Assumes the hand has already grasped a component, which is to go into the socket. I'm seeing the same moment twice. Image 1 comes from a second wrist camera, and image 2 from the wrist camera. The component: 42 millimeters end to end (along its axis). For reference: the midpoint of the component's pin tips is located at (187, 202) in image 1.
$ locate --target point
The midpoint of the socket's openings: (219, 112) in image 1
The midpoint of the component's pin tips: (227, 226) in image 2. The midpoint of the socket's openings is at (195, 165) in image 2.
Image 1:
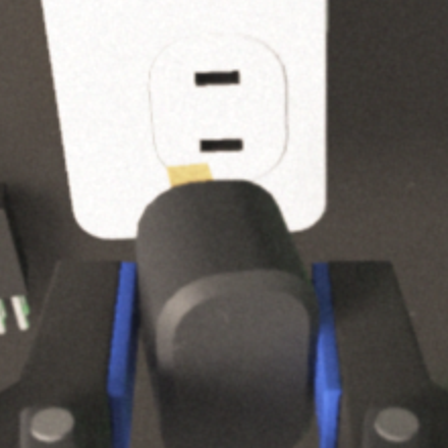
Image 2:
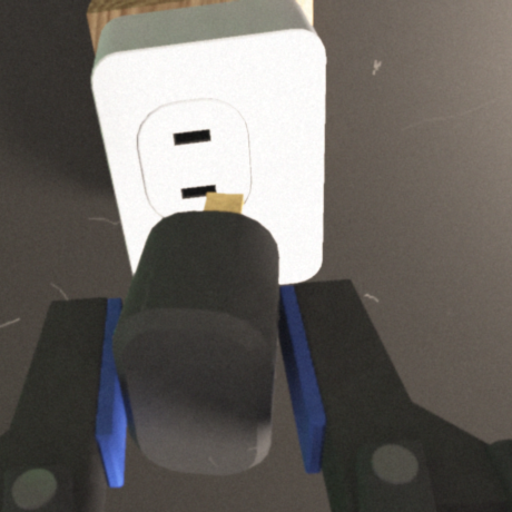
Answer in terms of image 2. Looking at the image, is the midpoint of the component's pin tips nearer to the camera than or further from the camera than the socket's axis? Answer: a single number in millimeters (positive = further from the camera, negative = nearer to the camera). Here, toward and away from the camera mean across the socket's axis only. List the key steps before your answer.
Image 2: leading end at (227, 226), socket at (195, 165)
Image 1: leading end at (187, 202), socket at (219, 112)
Let g be the gap along the axis, d the offset away from image 2's camera, and s the offset to the right in image 2
s ≈ 4.7 mm
In image 2 it looks 11.0 mm out along the axis: 0.48 g + 0.88 d - 0.03 s = 11.0
In image 1 it looks 13.5 mm out along the axis: 0.49 g - 0.87 d + 0.05 s = 13.5
Solving: g = 25.2 mm, d = -1.1 mm
Answer: -1.1
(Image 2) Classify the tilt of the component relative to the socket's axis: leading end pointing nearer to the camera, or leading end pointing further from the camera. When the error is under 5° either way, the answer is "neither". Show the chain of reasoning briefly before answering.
If it were straight, the component would be seen about 34° from end-on
It's seen about 35° from end-on
Its tail end leans 35 - 34 = 1° further from the camera, so its leading end points nearer to the camera
Answer: neither
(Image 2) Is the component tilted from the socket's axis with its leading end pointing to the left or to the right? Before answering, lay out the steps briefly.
Leading end at (227, 226)
30 mm back along its center line: (204, 346)
If it were straight, that would be at (243, 344)
The difference has a component of 38.4 px to the left
At about 7.04 px/mm, that's 38.4 / 7.04 = 5.5 mm
Its tail end leans asin(5.5 / 30) = 11° that way, so its leading end points to the right
Answer: Right
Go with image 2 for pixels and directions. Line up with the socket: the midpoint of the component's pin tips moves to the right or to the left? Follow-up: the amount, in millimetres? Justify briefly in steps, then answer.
Leading end at (227, 226), socket at (195, 165)
Gap along the axis ≈ 25.3 mm
Pushed straight in, it lands at (217, 158)
Its miss has a component of 22.7 px to the right
Scale that way ≈ 4.84 px/mm
Offset = 22.7 / 4.84 = 4.7 mm
Answer: 4.7 mm left
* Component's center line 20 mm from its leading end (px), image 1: (210, 280)
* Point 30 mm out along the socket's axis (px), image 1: (218, 213)
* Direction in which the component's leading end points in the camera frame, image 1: [-0.18, -0.58, 0.79]
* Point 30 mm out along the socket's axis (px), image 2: (202, 249)
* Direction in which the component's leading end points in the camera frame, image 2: [0.15, -0.66, 0.74]
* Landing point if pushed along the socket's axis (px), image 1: (191, 119)
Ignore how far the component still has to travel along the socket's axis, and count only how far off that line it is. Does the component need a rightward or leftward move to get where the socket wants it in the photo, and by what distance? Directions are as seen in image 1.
Rightward, 4.6 mm
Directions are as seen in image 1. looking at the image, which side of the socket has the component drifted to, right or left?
left
